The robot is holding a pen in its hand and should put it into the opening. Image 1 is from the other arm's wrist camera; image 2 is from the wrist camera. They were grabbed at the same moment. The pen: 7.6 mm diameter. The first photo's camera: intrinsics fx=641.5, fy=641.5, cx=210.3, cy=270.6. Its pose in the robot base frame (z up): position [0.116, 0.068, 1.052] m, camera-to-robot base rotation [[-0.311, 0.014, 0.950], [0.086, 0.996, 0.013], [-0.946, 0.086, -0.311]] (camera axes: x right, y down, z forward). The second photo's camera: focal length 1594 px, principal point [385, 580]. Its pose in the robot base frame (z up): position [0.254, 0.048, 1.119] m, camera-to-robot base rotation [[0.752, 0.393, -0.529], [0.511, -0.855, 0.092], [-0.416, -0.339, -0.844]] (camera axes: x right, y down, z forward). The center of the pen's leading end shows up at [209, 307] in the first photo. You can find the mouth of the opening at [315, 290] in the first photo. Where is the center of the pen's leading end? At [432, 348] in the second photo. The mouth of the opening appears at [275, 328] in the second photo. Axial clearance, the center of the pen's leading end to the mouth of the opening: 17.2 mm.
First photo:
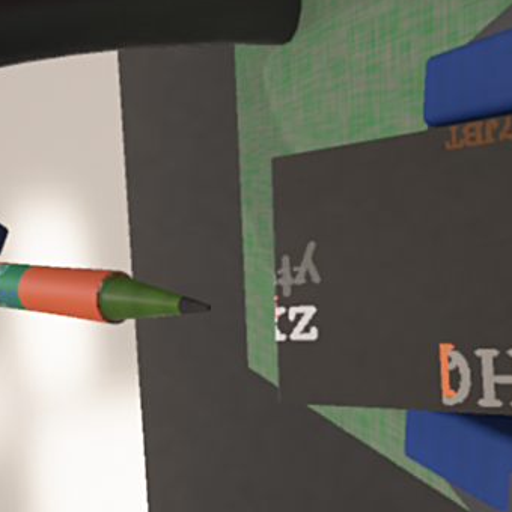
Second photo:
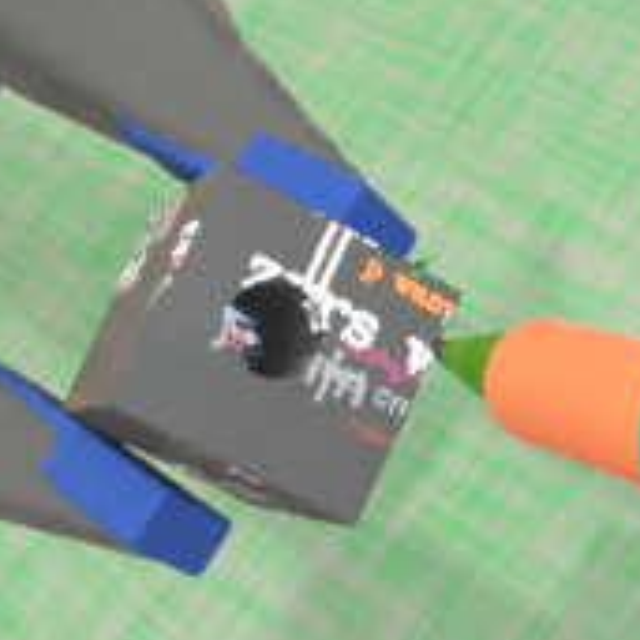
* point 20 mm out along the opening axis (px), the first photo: [155, 299]
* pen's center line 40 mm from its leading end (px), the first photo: [21, 286]
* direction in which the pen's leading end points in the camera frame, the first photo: [0.77, 0.05, -0.64]
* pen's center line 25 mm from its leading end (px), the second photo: [606, 399]
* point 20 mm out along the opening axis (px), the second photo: [349, 309]
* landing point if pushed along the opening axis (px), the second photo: [359, 359]
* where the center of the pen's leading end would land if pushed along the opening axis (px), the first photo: [343, 302]
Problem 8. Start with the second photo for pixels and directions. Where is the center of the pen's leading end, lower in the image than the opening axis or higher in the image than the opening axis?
lower
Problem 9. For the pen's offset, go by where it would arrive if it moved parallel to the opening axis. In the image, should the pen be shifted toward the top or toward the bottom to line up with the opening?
Toward the top
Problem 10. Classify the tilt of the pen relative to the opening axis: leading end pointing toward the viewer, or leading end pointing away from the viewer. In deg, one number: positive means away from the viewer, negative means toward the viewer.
-1
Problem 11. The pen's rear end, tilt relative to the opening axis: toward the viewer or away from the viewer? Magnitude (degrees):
away, 1°
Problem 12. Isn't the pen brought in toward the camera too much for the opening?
No
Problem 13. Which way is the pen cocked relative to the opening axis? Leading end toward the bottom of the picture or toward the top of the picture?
up
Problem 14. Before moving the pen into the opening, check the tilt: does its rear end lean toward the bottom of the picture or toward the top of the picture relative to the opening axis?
down
